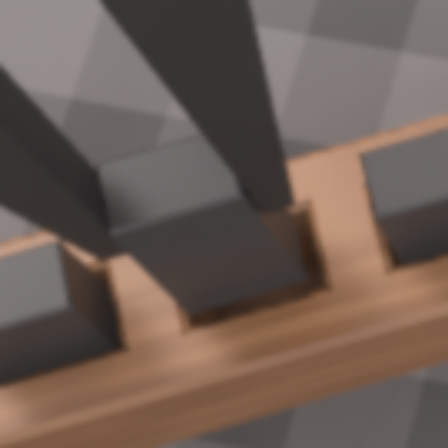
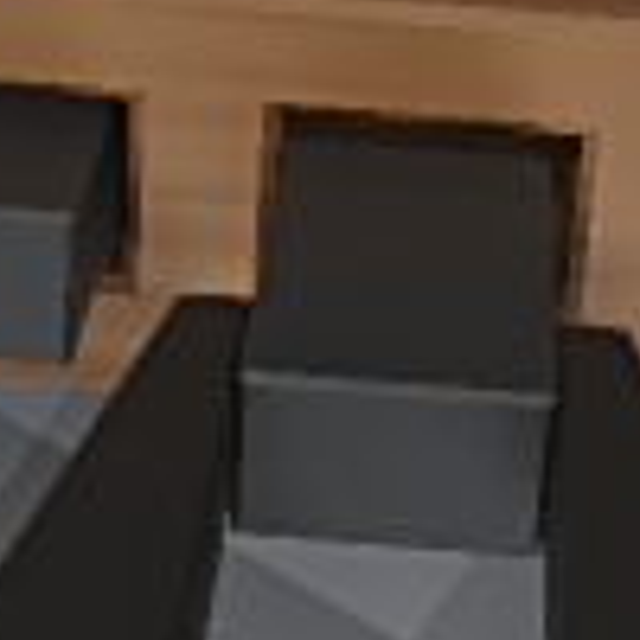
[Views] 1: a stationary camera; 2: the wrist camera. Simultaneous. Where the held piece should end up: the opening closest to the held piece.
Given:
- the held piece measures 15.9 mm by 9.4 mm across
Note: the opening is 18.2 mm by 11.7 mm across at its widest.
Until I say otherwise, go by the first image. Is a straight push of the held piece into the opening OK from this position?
Yes. It's lined up and straight, so slide it straight in.
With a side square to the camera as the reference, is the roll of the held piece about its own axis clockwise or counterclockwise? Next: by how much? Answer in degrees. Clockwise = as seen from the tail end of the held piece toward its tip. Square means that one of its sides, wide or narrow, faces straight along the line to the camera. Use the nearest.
clockwise, 24°
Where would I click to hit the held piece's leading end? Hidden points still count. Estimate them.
(241, 266)
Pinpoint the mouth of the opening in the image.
(247, 265)
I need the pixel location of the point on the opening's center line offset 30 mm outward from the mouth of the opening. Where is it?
(174, 177)
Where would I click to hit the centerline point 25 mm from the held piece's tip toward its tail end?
(181, 194)
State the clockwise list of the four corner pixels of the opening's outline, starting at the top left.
(169, 245), (305, 206), (325, 286), (187, 326)
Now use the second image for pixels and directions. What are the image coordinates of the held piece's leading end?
(412, 216)
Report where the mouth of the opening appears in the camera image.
(423, 218)
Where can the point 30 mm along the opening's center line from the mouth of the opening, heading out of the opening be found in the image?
(405, 471)
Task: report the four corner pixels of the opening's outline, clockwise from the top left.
(278, 116), (583, 141), (565, 316), (266, 293)
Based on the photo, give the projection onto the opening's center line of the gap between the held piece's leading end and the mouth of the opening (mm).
0 mm
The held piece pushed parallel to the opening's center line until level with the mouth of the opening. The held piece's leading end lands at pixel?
(412, 215)
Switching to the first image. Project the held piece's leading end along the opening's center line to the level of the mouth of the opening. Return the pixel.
(241, 266)
